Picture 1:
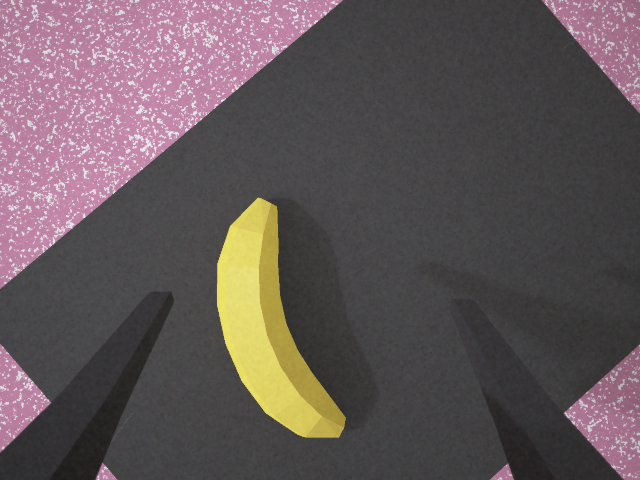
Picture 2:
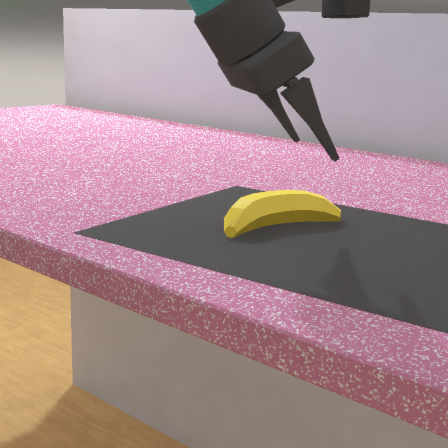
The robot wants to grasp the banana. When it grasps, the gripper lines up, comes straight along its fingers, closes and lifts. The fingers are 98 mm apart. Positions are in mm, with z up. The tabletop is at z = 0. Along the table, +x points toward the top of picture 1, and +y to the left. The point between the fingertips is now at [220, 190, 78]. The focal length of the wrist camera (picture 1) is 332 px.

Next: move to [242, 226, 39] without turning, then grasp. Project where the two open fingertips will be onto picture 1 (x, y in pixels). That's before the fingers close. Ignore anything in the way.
[129, 236] and [339, 241]

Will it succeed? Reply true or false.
false
